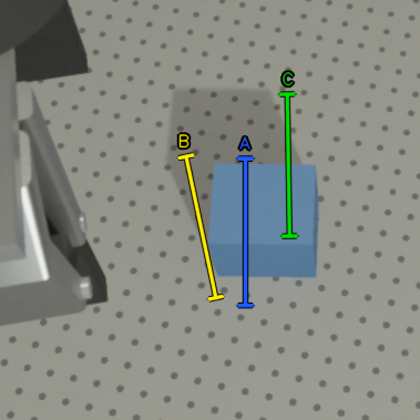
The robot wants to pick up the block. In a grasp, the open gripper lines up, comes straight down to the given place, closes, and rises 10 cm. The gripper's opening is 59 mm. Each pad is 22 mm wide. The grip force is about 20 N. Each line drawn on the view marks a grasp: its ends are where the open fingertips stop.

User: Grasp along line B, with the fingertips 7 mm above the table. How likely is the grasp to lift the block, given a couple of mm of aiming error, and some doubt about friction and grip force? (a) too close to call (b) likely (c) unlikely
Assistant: c
